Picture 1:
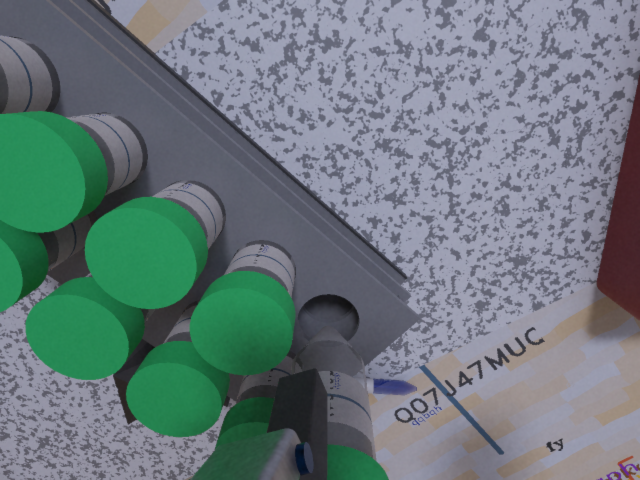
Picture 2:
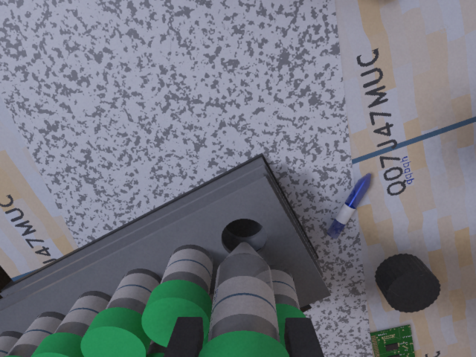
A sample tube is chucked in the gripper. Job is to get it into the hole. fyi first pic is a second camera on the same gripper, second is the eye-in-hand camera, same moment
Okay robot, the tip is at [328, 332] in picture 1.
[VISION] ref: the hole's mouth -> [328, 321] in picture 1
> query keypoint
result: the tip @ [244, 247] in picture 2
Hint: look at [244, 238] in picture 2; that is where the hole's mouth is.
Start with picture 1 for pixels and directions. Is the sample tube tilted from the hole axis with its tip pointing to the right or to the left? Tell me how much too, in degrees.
0°
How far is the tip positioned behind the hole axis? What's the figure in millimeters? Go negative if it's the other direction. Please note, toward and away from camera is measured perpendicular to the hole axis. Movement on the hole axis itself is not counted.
0.0
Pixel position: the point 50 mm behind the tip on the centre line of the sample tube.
[327, 435]
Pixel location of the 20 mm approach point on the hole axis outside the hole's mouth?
[328, 351]
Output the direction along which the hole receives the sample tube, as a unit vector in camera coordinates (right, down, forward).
[0.01, -0.36, 0.93]
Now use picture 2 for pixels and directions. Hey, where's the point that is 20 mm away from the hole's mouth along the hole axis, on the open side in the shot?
[244, 261]
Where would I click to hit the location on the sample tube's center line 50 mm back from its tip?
[243, 324]
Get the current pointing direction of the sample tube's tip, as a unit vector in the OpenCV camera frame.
[0.01, -0.36, 0.93]
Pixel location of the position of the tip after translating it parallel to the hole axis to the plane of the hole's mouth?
[244, 238]
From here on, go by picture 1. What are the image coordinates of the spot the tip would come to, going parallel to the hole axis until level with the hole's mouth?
[328, 321]
